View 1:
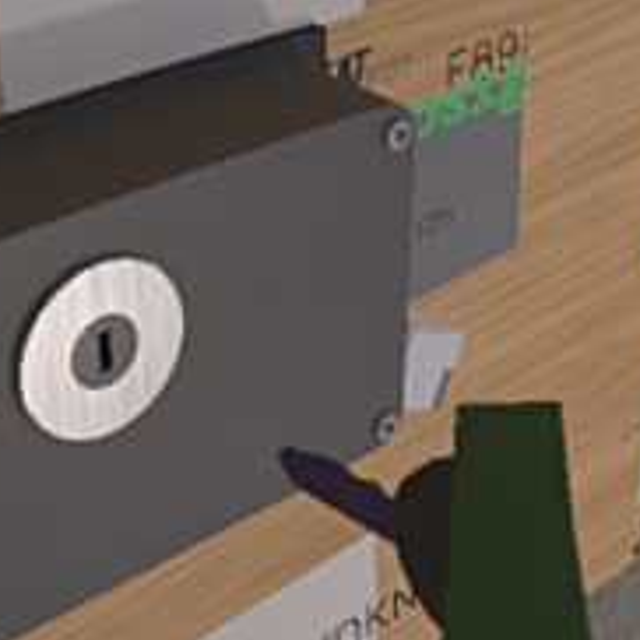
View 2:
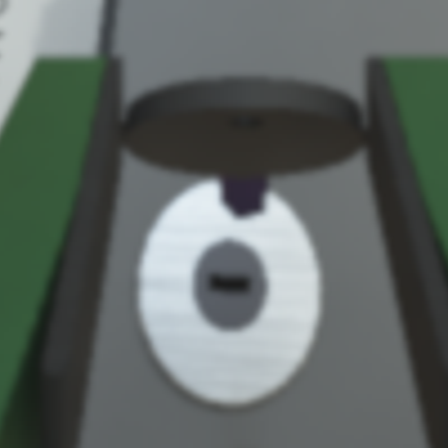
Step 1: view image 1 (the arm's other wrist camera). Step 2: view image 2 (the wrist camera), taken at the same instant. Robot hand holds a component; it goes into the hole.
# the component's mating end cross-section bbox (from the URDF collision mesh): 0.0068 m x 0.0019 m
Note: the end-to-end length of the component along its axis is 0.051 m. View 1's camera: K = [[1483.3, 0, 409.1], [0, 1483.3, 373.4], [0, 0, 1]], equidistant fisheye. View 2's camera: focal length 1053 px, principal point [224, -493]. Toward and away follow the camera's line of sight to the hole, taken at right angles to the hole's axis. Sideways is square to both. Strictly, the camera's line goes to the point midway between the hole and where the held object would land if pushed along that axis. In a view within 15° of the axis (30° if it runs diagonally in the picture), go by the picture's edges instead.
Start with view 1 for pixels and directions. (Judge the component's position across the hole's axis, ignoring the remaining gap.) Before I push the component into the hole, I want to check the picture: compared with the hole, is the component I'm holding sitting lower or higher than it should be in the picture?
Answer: higher

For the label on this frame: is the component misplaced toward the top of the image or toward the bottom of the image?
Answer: Top

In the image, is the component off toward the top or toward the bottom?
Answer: Top

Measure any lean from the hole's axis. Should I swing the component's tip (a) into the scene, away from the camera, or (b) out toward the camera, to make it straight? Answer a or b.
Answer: b

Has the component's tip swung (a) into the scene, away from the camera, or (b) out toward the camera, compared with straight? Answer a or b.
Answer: a

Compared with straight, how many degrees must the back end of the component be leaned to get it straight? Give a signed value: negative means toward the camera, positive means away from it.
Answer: +5°

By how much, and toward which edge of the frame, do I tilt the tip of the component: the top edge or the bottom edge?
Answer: 3° toward the top edge

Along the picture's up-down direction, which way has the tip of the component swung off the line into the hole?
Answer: Downward

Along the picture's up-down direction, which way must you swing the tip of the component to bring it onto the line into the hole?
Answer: Upward

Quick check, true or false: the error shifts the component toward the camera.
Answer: True

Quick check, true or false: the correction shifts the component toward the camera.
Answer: False

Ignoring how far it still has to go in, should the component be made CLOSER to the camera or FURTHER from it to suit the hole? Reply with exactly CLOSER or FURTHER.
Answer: FURTHER
